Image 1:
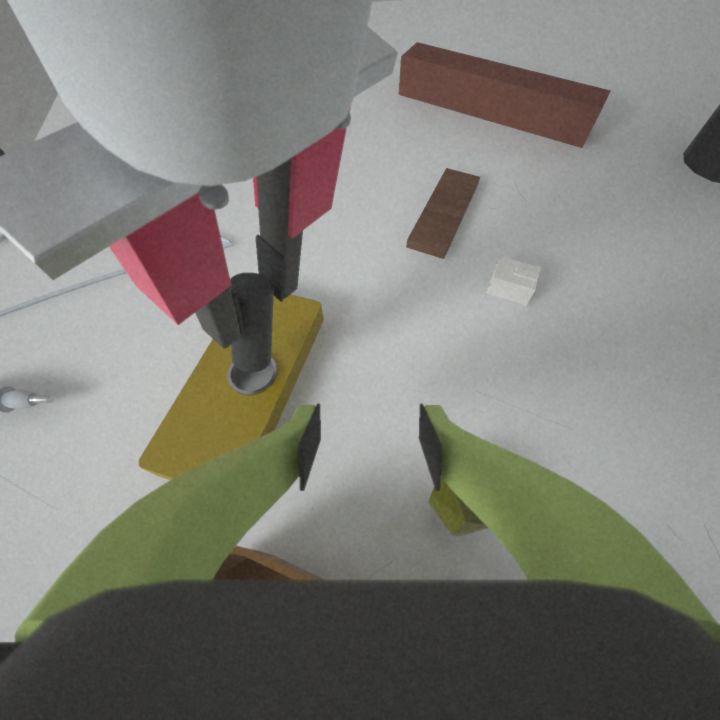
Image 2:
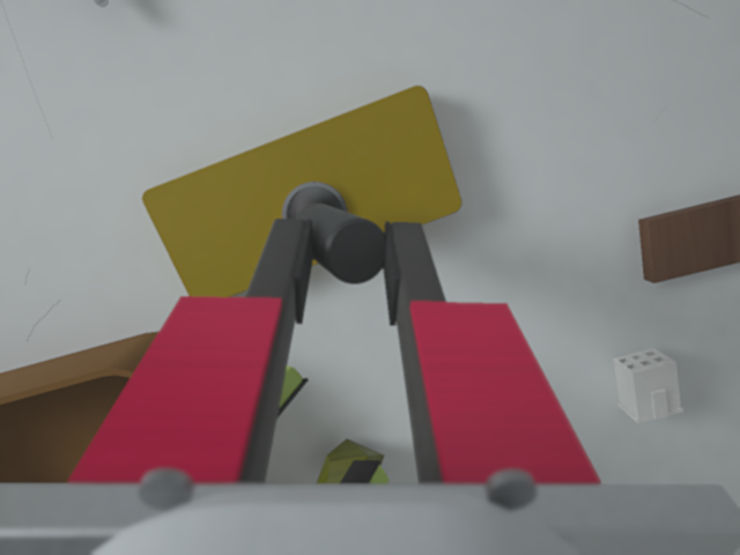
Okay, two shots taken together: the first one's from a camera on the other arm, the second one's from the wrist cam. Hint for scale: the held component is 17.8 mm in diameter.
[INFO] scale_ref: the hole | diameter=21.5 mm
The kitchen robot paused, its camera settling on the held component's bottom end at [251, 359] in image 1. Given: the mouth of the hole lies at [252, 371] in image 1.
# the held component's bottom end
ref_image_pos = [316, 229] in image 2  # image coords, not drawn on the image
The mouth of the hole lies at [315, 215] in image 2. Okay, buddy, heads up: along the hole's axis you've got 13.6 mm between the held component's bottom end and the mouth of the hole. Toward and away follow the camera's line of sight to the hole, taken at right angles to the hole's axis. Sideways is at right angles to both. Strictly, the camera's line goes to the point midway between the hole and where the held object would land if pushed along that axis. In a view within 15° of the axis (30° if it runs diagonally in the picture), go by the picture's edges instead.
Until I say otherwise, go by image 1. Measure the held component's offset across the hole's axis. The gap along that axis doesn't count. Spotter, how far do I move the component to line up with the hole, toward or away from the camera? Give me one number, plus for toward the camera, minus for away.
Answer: -2.6 mm

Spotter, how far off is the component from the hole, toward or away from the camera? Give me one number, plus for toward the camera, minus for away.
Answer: +2.6 mm

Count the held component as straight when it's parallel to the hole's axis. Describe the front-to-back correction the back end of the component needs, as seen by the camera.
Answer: Leaning toward the camera

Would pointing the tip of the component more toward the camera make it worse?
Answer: Yes
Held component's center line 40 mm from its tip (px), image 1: [250, 290]
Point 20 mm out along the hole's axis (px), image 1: [240, 351]
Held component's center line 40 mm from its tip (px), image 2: [354, 250]
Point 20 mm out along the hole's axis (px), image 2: [310, 221]
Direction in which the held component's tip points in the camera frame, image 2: [-0.36, -0.24, 0.90]
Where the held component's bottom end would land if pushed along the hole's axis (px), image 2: [319, 224]
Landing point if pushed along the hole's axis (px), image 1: [259, 373]

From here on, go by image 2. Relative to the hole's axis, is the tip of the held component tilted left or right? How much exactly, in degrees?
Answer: Left, 18°
